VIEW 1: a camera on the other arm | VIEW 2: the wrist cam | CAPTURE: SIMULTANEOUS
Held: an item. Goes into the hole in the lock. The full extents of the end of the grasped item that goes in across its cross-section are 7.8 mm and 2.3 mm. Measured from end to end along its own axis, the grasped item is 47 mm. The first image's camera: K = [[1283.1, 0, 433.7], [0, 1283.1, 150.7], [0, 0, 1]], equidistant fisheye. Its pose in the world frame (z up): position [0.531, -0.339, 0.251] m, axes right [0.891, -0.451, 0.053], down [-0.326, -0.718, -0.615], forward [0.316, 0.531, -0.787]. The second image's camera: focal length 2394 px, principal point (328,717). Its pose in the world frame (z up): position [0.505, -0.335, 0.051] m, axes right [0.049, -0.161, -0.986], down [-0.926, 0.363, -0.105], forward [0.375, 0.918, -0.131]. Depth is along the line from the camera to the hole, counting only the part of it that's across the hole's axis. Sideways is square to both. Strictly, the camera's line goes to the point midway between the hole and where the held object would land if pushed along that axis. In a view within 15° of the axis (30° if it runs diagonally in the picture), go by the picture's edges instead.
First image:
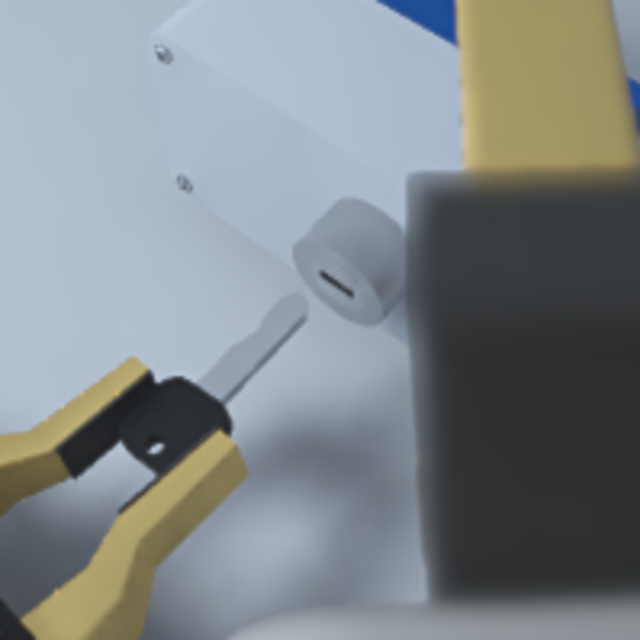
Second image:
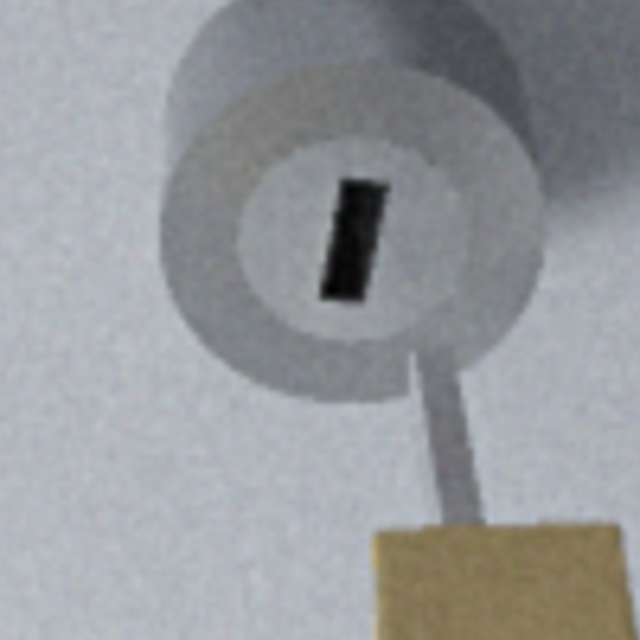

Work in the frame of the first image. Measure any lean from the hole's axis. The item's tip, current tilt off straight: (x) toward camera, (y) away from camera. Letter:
x
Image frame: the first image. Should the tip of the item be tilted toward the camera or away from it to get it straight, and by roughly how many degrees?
Away from the camera, 3°
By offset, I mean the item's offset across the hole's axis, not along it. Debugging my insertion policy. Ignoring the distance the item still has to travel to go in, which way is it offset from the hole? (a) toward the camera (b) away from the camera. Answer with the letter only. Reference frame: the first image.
b
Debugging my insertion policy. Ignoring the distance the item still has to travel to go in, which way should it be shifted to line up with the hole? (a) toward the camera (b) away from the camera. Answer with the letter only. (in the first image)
a
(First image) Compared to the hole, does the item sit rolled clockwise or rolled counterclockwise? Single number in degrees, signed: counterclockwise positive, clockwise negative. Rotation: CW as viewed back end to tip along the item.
11
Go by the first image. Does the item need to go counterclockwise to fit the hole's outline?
No
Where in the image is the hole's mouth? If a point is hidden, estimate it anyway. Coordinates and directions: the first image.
(336,284)
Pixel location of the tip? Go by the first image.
(301,297)
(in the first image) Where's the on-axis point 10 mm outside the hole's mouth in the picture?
(305,317)
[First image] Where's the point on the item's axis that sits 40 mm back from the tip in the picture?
(167,436)
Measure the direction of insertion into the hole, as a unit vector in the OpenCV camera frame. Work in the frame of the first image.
[0.59, -0.62, 0.52]
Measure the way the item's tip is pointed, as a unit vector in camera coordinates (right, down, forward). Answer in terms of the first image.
[0.61, -0.63, 0.48]
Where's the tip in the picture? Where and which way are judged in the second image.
(427,373)
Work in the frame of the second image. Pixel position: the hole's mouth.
(353,242)
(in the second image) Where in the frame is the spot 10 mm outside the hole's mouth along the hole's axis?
(359,332)
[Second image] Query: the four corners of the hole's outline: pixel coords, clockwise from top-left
(341,176), (390,182), (365,305), (317,299)
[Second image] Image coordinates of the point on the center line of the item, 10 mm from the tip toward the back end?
(445,474)
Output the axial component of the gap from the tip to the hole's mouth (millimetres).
4.4 mm
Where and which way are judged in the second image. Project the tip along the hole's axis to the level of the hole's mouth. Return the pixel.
(423,334)
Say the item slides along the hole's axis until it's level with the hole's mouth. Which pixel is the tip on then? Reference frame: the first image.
(315,283)
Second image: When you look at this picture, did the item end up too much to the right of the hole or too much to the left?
right
